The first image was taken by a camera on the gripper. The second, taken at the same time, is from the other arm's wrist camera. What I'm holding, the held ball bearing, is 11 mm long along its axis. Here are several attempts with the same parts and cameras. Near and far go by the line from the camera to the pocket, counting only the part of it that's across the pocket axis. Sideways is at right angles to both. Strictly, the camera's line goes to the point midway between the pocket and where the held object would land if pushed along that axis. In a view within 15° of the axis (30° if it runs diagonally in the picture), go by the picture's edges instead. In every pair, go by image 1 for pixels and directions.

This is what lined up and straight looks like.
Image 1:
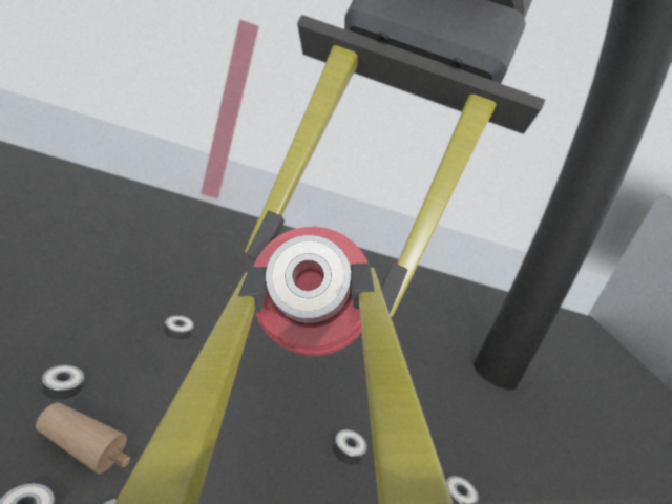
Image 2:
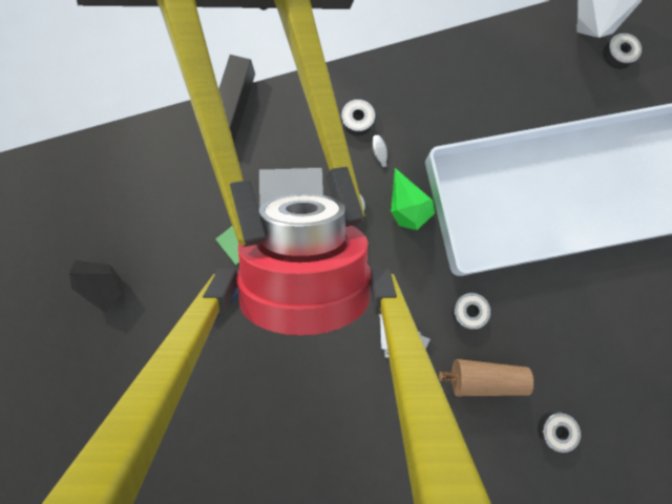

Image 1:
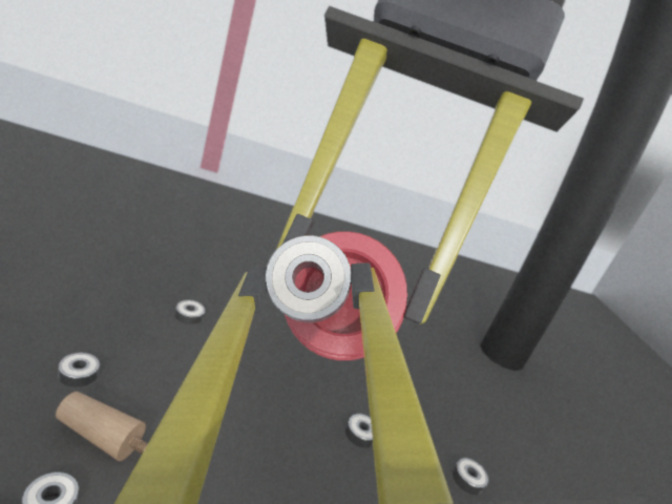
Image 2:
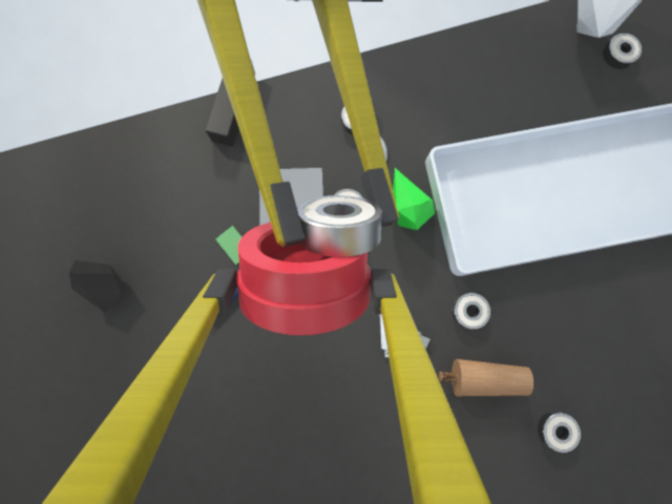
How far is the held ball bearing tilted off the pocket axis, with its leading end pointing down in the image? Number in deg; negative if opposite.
0
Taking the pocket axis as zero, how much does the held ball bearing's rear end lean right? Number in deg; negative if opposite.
0
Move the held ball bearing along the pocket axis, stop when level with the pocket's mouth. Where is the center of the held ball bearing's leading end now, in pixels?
(310, 282)
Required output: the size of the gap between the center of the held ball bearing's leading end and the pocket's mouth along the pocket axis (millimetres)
0.4

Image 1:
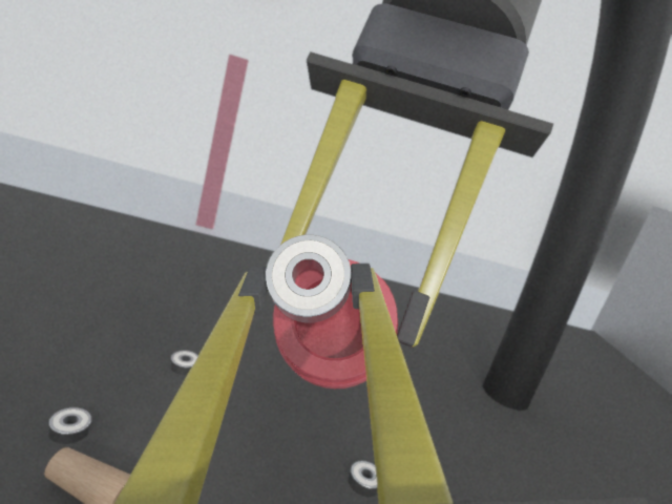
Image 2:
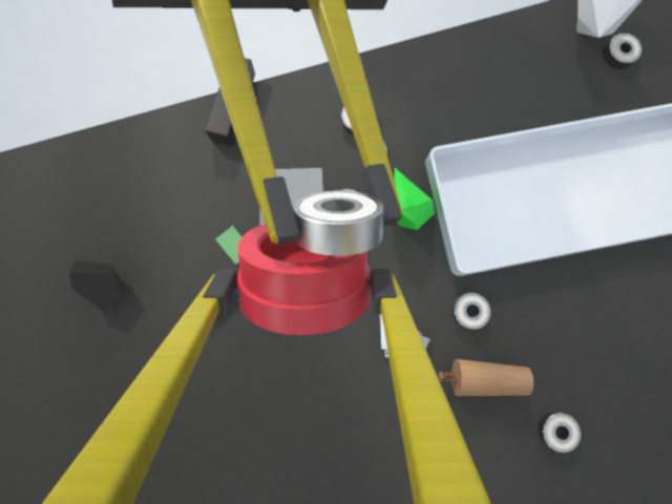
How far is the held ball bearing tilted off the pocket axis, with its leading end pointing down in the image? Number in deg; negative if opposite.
0
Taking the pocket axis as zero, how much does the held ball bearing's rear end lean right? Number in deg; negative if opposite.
0
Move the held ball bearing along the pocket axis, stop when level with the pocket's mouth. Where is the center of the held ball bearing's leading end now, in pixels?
(311, 287)
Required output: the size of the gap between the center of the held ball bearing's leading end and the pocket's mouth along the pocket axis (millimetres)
5.6

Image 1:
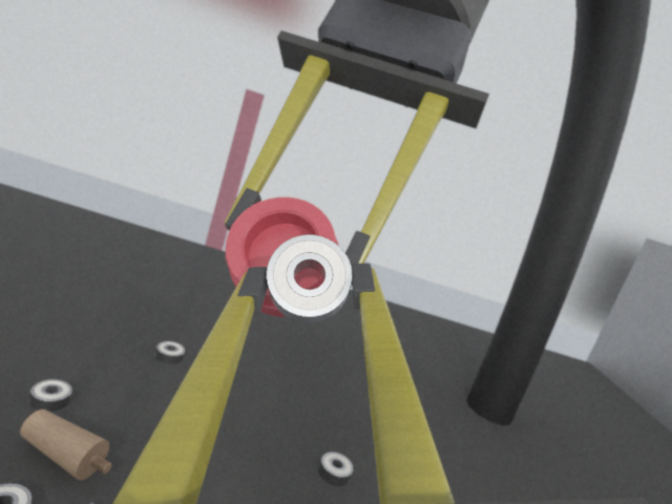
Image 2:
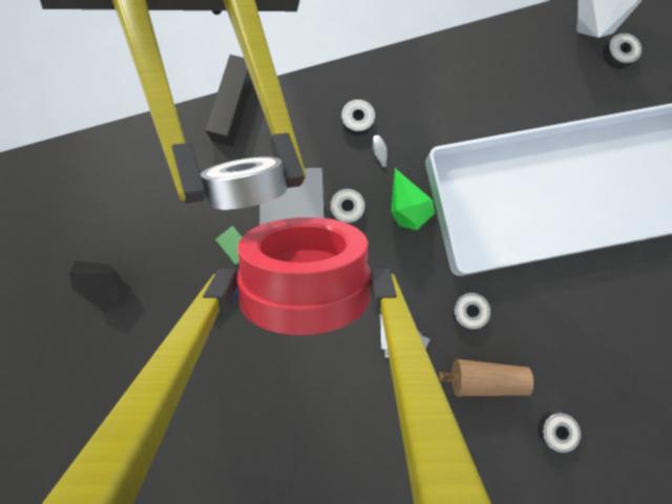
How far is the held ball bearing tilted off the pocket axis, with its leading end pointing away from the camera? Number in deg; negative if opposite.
7
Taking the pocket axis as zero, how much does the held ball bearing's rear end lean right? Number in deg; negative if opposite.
4
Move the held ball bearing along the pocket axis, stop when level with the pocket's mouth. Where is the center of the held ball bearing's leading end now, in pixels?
(311, 294)
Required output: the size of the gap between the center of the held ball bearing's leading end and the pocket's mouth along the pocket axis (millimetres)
12.2

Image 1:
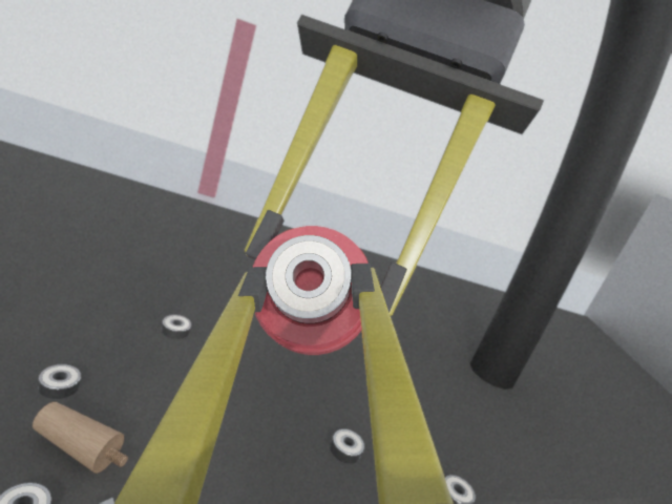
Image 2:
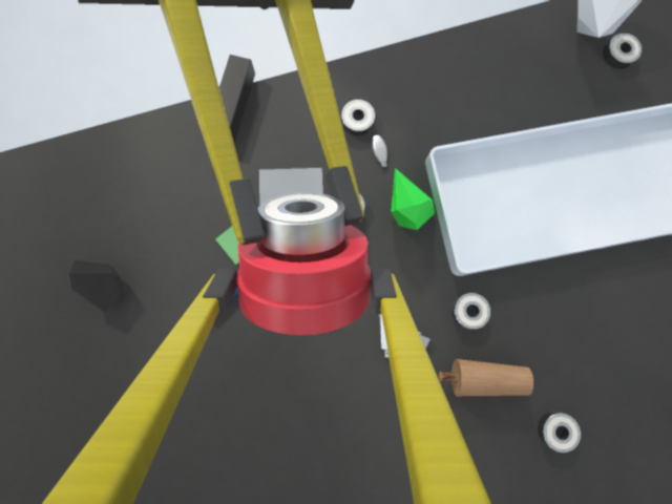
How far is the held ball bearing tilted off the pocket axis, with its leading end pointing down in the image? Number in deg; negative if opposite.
0
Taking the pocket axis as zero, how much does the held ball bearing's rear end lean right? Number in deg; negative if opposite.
1
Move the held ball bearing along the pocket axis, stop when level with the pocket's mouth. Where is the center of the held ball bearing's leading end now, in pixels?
(310, 283)
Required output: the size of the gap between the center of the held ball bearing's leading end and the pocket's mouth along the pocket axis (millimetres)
2.1

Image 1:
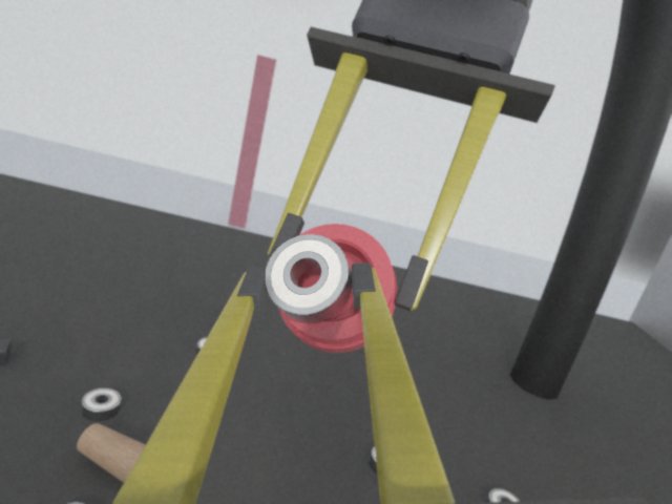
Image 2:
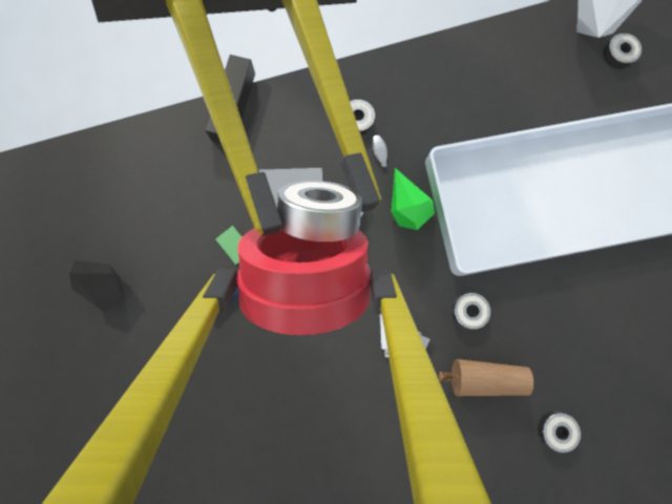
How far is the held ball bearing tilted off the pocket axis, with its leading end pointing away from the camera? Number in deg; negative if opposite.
-5
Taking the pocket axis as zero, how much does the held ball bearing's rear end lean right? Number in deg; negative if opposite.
-3
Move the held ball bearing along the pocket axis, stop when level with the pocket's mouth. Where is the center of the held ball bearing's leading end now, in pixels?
(314, 286)
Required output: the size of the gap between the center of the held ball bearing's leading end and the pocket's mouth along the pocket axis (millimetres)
4.9
